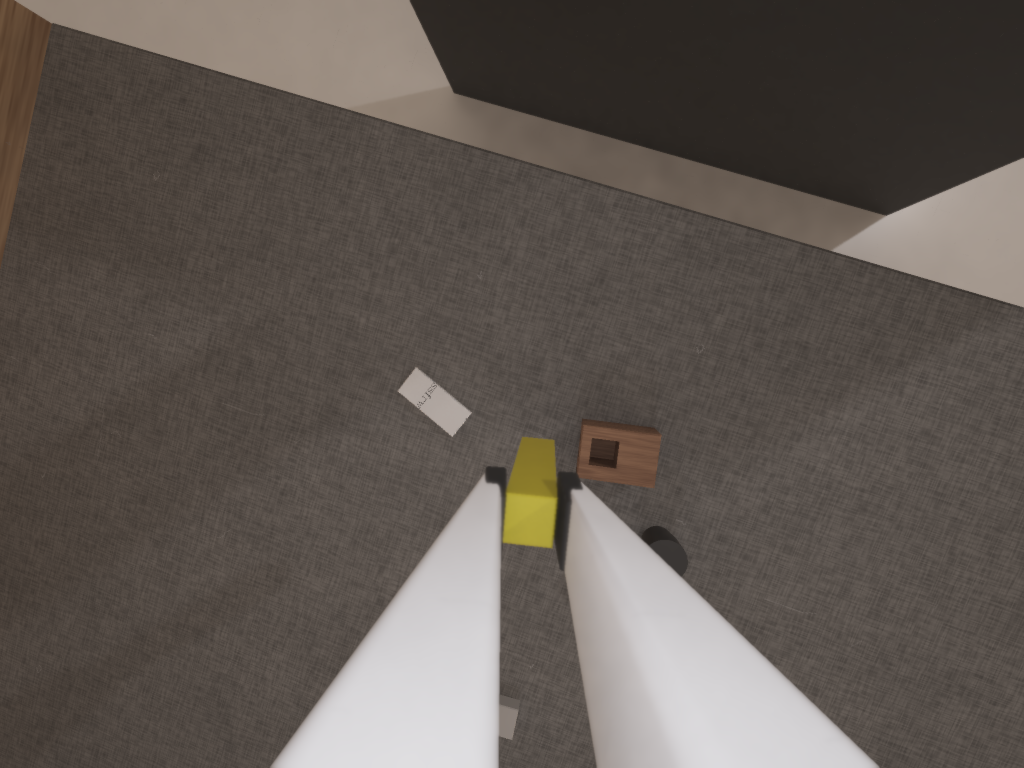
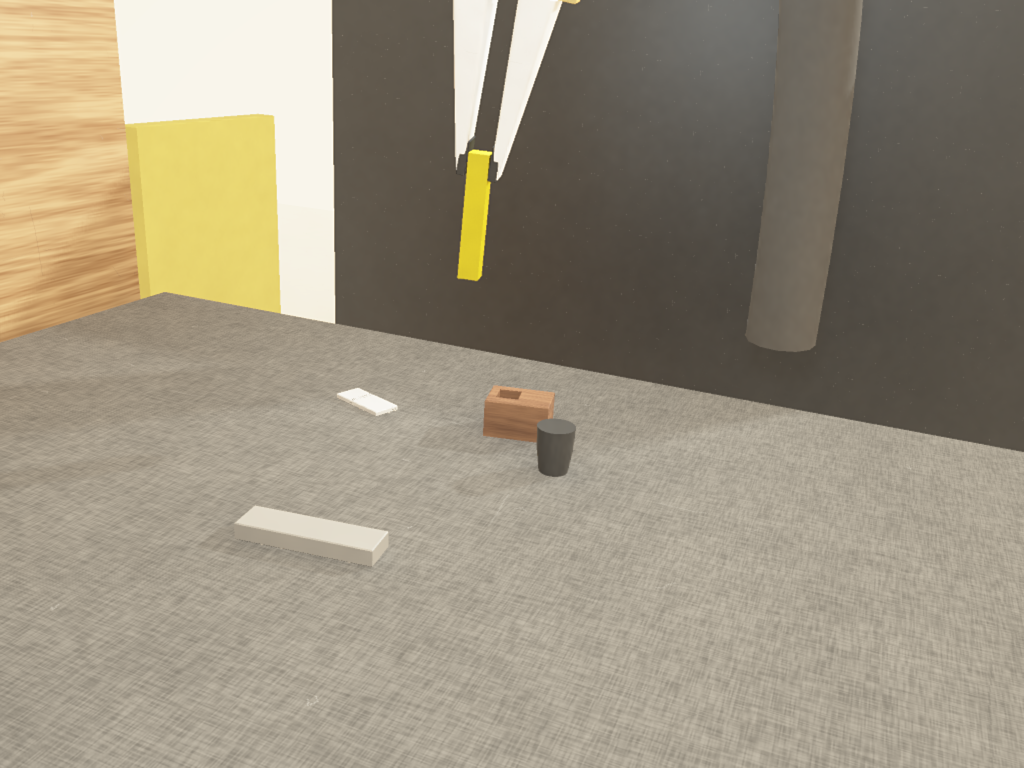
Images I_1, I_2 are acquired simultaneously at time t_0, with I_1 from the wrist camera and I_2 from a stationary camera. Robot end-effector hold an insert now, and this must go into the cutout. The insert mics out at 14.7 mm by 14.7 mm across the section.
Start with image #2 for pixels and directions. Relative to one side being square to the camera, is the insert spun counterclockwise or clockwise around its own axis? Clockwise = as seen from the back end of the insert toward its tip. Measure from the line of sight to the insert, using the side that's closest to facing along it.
clockwise
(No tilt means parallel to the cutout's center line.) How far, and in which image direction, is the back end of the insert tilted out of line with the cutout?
3° to the right
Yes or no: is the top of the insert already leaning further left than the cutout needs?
no
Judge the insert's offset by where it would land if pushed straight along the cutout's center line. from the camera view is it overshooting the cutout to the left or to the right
to the left
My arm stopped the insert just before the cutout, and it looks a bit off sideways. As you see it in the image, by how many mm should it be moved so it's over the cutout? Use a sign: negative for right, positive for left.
-33.5 mm
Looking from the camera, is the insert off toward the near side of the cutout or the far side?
Far side
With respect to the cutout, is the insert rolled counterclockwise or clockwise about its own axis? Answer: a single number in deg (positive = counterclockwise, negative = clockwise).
1
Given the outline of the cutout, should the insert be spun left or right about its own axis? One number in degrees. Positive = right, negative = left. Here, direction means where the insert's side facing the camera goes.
-1
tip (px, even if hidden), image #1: [536, 453]
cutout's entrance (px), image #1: [604, 453]
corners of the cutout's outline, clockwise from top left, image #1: [591, 437], [619, 441], [616, 468], [588, 464]
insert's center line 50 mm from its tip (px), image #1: [533, 483]
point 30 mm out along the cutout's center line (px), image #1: [607, 464]
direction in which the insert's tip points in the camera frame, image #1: [0.07, -0.08, 0.99]
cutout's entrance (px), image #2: [509, 394]
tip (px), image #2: [469, 277]
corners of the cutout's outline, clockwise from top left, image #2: [500, 389], [522, 391], [518, 399], [495, 396]
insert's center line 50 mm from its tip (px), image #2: [475, 209]
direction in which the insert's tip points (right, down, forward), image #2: [-0.11, 0.93, 0.36]
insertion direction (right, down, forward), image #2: [-0.06, 0.93, 0.35]
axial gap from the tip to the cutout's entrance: 82.6 mm
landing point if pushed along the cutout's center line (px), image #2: [465, 383]
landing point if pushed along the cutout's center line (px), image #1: [546, 426]
